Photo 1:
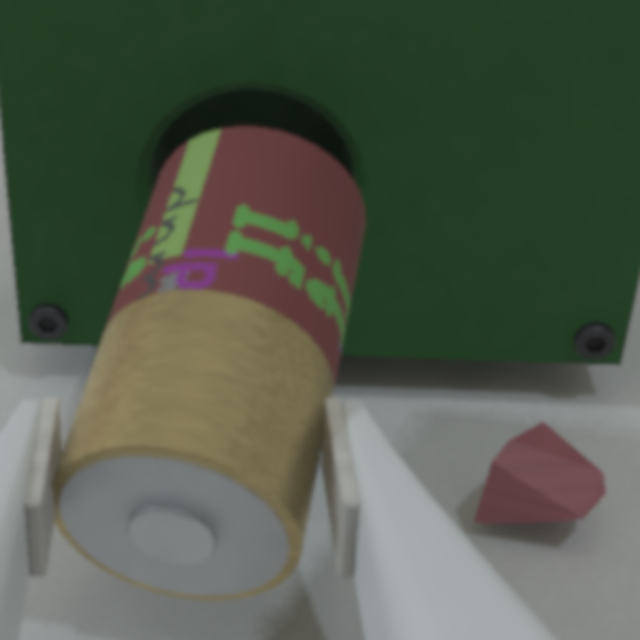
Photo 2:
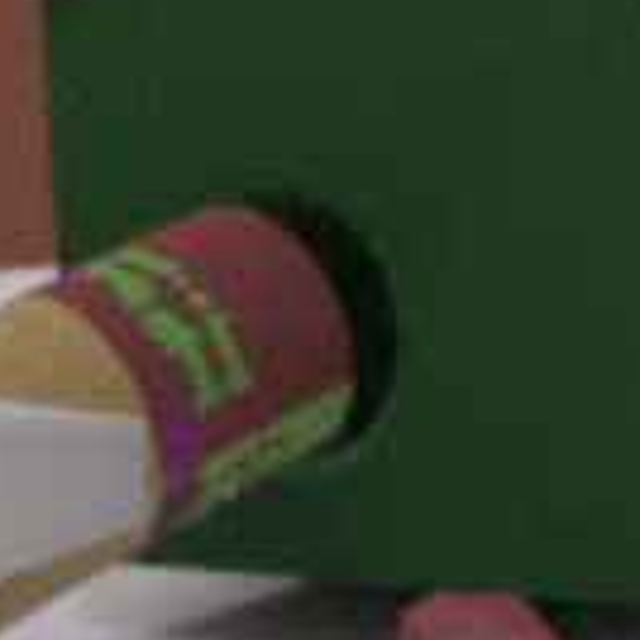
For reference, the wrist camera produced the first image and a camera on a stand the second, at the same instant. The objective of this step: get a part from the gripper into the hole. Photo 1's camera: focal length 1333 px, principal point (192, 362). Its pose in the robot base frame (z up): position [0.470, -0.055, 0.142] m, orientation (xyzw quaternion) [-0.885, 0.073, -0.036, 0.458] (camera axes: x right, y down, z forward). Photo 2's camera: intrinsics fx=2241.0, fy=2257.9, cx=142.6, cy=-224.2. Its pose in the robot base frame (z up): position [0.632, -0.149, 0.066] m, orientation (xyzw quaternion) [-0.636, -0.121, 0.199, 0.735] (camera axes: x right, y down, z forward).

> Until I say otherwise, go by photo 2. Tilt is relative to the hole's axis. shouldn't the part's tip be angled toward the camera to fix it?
no

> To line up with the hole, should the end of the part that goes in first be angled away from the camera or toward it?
away

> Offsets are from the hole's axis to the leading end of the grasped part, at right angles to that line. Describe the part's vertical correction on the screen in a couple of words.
Move it down

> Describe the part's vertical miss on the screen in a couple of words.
Too far up

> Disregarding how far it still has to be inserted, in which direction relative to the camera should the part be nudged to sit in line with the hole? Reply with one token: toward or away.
away

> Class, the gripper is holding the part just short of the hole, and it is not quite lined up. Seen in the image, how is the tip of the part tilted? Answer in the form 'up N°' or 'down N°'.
up 12°

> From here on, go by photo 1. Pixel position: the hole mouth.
(250, 191)

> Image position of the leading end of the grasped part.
(260, 210)

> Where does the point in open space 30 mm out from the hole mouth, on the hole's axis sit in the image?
(243, 290)

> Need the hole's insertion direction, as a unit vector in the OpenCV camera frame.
[0.07, -0.58, 0.81]

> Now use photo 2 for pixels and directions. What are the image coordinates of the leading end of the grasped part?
(256, 328)

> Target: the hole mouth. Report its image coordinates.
(283, 331)

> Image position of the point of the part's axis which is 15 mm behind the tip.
(175, 370)

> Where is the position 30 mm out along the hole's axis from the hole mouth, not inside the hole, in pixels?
(139, 358)

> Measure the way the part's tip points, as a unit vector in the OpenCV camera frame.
[0.71, -0.18, 0.68]

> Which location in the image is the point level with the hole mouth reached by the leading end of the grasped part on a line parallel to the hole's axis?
(293, 322)

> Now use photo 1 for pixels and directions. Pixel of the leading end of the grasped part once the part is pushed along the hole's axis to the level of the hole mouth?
(261, 185)

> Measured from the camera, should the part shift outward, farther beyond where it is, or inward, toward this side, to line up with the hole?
Outward

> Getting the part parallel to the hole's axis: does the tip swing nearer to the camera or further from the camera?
further

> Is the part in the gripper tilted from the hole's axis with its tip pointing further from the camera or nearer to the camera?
nearer
